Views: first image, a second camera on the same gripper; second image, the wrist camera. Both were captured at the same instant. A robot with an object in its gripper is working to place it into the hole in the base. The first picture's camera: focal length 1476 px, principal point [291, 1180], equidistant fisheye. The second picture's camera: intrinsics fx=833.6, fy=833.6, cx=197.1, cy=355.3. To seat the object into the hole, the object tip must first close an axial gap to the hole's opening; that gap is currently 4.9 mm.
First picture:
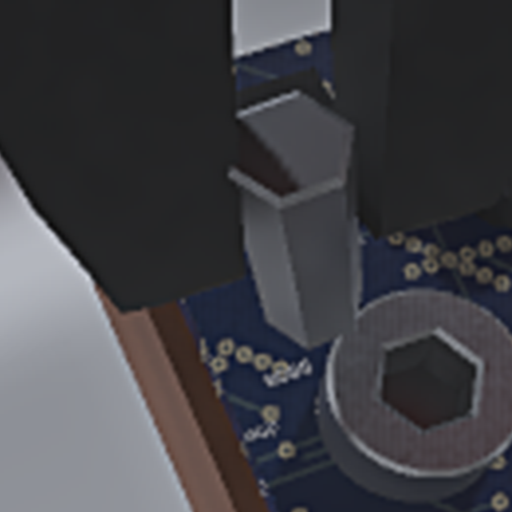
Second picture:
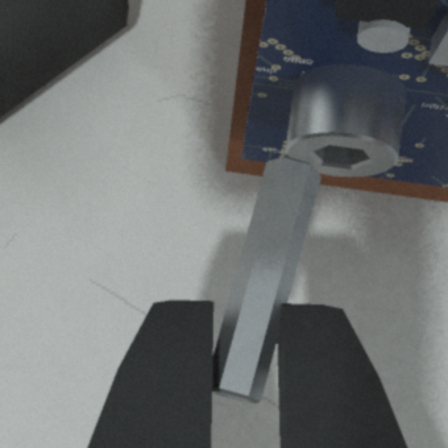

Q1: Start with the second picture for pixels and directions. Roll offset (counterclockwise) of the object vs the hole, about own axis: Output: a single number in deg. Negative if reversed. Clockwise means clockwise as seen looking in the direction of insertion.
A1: 0.0
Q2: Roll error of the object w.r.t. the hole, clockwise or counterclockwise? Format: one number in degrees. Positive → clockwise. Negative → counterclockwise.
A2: 0.0
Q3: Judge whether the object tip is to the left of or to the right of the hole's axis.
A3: Left
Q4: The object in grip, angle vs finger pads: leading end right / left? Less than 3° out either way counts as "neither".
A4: Right
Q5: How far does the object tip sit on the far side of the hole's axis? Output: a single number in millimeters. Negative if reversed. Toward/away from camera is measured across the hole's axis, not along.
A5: -8
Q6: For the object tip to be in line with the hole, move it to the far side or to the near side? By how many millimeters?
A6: 8 mm to the far side
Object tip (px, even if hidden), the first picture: [314, 305]
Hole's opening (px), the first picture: [429, 380]
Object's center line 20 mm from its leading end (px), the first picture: [299, 213]
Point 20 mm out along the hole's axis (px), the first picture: [477, 294]
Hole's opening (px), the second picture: [341, 157]
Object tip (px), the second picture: [294, 166]
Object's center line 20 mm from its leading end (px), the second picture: [254, 314]
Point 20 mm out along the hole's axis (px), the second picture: [323, 298]
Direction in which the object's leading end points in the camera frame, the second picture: [0.27, -0.96, 0.12]
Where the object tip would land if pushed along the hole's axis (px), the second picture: [299, 130]
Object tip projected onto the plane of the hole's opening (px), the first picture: [310, 325]
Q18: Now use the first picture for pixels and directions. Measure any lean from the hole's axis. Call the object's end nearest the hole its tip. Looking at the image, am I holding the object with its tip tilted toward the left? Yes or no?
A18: No
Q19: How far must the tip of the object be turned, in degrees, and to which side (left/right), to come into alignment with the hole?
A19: 5.5 degrees, left
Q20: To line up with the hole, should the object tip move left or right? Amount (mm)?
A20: 10 mm right
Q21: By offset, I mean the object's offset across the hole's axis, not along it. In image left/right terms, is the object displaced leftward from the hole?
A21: Yes
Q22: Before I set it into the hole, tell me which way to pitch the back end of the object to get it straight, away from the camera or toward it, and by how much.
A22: Away from the camera by 5.0°
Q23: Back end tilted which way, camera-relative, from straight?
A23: Toward the camera.
